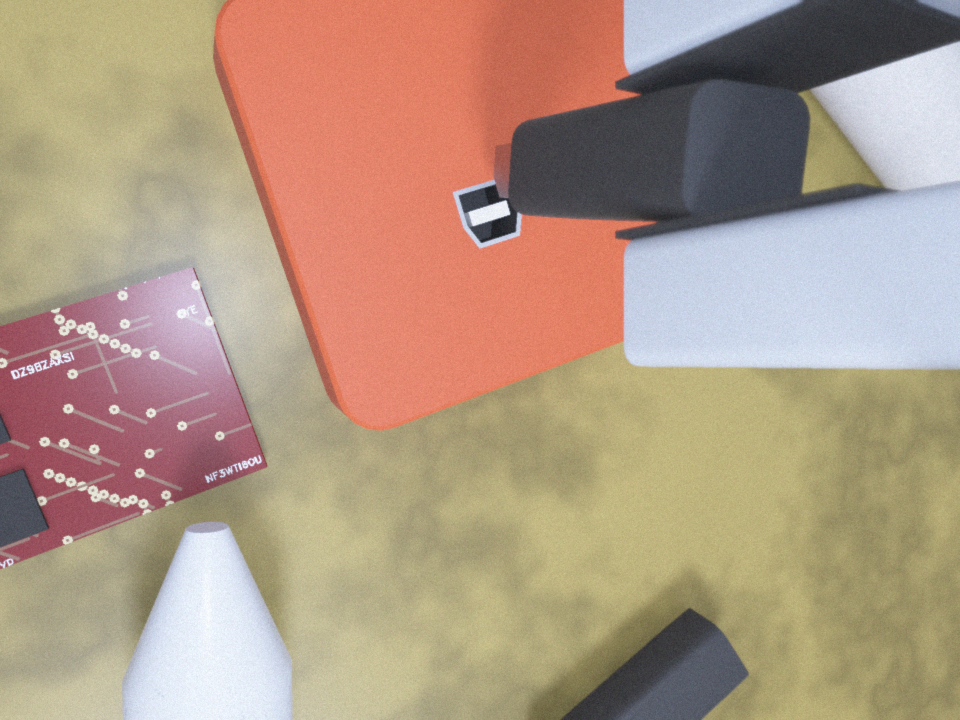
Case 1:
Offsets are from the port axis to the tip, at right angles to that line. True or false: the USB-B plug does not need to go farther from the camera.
True

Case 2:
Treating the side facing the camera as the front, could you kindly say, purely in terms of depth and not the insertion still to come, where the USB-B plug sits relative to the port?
Behind it

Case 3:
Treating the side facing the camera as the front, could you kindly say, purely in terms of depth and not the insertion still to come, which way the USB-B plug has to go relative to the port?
Toward the front

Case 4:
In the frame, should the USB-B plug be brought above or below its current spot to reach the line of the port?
Below

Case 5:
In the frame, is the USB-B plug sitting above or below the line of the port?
Above

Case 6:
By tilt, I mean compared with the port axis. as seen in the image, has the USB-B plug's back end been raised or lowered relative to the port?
it's been lowered.

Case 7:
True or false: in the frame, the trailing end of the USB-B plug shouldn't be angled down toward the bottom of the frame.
True

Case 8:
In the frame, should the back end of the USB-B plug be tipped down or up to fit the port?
up

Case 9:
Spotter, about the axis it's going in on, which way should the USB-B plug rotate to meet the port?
Counterclockwise

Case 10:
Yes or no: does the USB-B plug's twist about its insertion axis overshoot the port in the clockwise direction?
Yes
